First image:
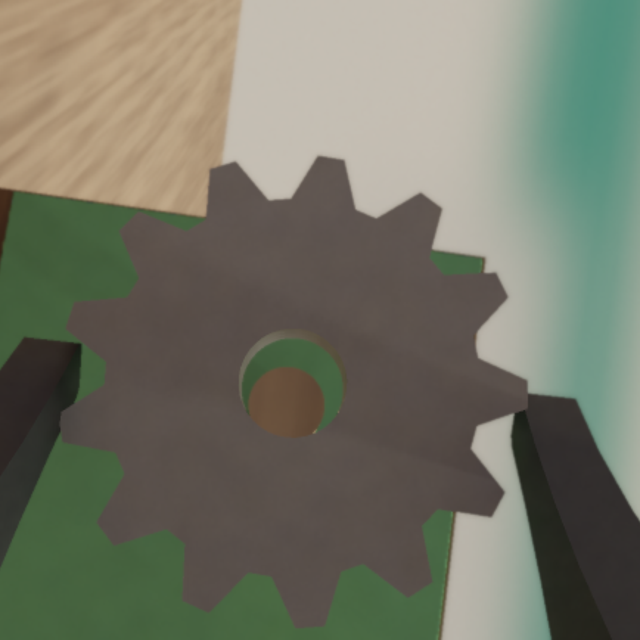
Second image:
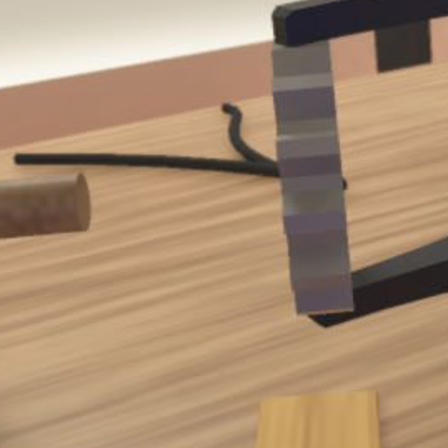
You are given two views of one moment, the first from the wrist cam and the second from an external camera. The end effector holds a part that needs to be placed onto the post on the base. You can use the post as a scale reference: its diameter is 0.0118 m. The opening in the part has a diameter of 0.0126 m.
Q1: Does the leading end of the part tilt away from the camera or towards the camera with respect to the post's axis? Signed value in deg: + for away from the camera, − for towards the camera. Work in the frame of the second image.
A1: 0.0
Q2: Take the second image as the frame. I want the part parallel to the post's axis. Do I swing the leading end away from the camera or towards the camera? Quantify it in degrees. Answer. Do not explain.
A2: 0.0 degrees
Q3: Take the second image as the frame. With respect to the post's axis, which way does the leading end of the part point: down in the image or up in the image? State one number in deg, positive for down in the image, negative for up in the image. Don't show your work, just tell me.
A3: 0.0
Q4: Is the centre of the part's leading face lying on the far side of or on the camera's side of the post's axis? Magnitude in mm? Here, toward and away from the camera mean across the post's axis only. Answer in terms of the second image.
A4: 0.1 mm to the camera's side
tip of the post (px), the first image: (286, 405)
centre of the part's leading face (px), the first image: (292, 388)
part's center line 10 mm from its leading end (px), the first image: (292, 383)
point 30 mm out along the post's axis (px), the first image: (286, 392)
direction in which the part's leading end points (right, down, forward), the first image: [0.00, 0.20, 0.98]
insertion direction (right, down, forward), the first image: [0.00, 0.20, 0.98]
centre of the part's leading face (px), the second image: (286, 179)
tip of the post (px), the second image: (83, 202)
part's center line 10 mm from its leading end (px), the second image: (335, 174)
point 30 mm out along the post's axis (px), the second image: (232, 188)
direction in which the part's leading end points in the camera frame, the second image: [-1.00, 0.09, 0.01]
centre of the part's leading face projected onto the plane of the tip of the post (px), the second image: (82, 198)
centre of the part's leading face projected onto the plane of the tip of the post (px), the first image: (291, 406)
